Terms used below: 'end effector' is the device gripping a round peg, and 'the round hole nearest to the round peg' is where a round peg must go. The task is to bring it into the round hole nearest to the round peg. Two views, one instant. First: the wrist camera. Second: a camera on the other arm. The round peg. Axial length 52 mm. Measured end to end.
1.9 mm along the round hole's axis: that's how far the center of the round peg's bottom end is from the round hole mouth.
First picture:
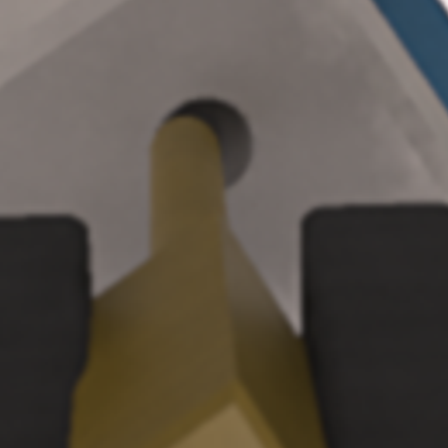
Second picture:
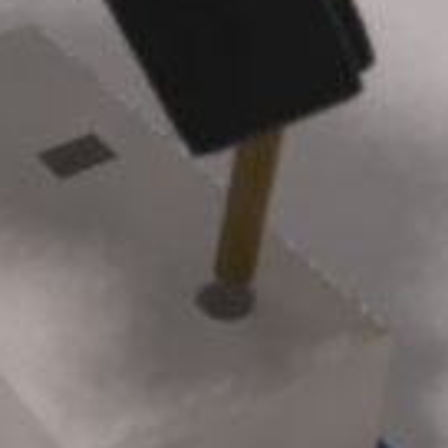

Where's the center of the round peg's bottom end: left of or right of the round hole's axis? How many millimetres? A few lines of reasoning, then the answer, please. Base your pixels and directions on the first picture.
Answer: Leading end at (184, 152), round hole at (206, 148)
Gap along the axis ≈ 1.9 mm
Pushed straight in, it lands at (182, 139)
Its miss has a component of 21.9 px left
Scale that way ≈ 16.04 px/mm
Offset = 21.9 / 16.04 = 1.4 mm
=> left, 1.4 mm
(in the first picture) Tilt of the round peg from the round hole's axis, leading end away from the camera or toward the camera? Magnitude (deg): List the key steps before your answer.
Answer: If it were straight, the round peg would be seen about 23° from end-on
It's seen about 15° from end-on
Its tail end leans 23 - 15 = 8° toward the camera, so its leading end points away from the camera
=> away, 8 deg
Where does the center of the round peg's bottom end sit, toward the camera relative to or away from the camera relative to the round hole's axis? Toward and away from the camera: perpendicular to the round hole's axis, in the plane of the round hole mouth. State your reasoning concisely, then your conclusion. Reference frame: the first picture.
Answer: The first picture: leading end at (184, 152), round hole at (206, 148)
The second picture: leading end at (233, 274), round hole at (227, 298)
Let g be the gap along the axis, d the offset away from the first picture's camera, and s the offset to the right in the first picture
s ≈ -1.4 mm
In the first picture it looks 0.0 mm out along the axis: 0.38 g + 0.92 d + 0.01 s = 0.0
In the second picture it looks 2.4 mm out along the axis: 0.75 g - 0.14 d - 0.65 s = 2.4
Solving: g = 1.8 mm, d = -0.7 mm
=> toward
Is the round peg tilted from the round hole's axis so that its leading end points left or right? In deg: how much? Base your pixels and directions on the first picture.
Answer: right, 1 deg
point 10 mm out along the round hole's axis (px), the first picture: (219, 219)
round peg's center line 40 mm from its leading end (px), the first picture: (202, 413)
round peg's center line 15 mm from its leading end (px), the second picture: (257, 152)
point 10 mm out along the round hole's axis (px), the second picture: (229, 221)
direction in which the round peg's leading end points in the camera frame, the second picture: [-0.12, 0.80, 0.59]
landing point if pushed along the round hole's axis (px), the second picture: (232, 289)
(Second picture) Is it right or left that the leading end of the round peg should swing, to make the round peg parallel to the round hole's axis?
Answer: right
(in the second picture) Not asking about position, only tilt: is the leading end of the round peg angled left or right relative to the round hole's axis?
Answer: left
